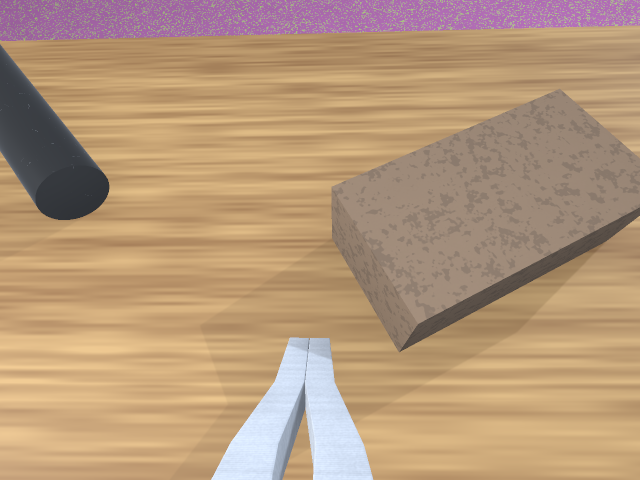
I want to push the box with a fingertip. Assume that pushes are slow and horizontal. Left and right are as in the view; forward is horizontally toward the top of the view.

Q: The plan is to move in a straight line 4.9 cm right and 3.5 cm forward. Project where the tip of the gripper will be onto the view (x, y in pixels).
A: (418, 271)

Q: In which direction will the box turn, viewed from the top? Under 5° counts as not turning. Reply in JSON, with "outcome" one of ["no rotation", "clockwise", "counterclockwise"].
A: {"outcome": "no rotation"}

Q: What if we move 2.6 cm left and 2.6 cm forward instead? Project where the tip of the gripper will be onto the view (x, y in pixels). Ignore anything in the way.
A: (253, 292)

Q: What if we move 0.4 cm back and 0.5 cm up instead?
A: (309, 358)
